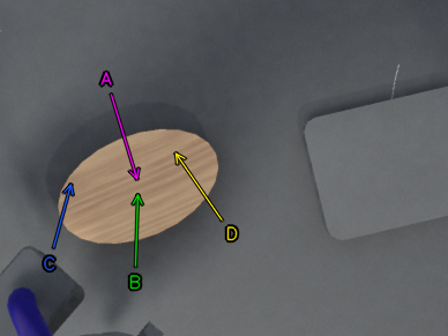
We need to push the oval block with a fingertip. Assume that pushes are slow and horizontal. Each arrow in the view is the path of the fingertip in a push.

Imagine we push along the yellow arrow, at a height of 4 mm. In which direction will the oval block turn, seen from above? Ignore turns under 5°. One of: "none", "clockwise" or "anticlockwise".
anticlockwise
